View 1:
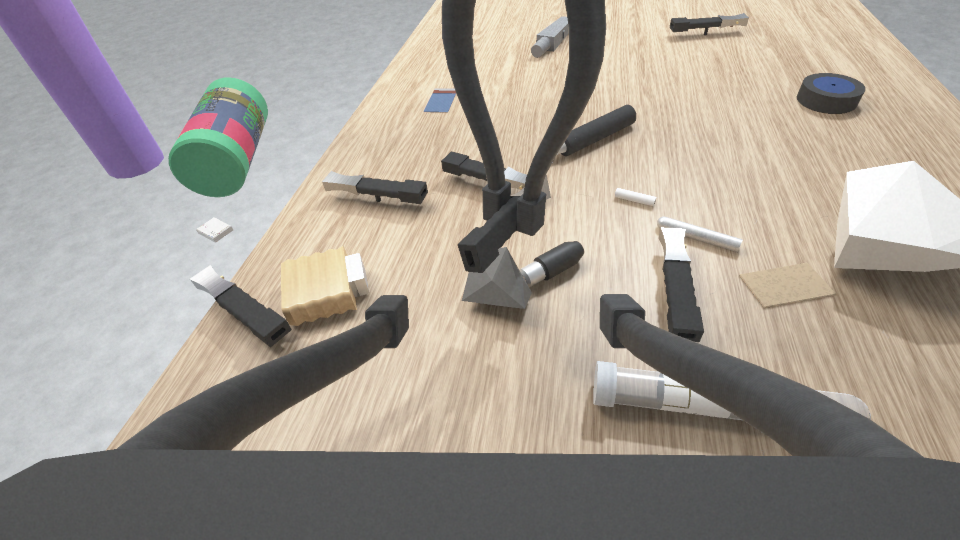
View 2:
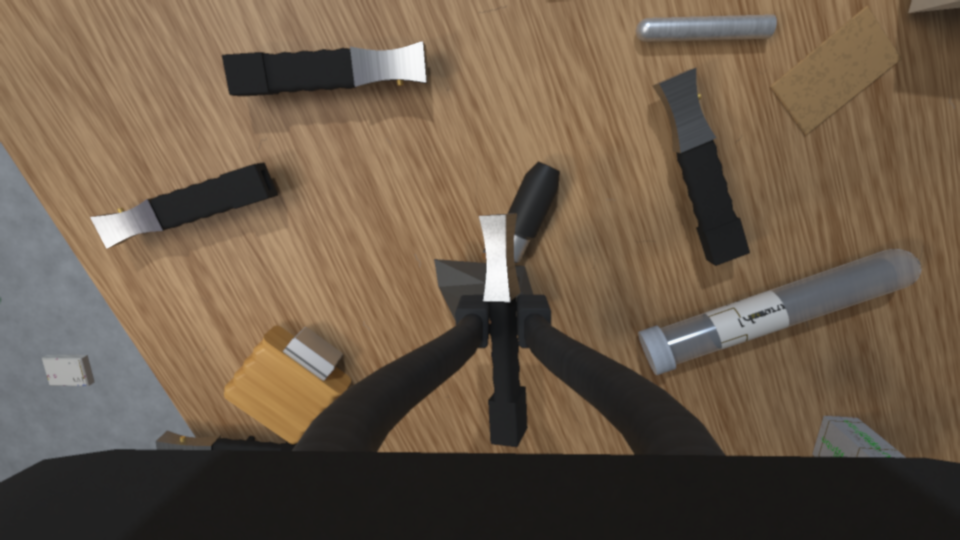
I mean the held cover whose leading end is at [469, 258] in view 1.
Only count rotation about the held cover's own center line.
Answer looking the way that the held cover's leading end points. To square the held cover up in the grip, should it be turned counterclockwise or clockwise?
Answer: Counterclockwise

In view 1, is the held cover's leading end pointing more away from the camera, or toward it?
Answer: Toward

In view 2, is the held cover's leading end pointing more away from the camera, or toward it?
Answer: Away

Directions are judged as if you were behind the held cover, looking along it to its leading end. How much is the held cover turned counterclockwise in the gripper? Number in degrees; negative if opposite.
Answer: -16

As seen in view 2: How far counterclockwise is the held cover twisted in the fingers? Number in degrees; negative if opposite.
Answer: -16

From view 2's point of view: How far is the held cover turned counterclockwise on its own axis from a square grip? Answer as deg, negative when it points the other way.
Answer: -16
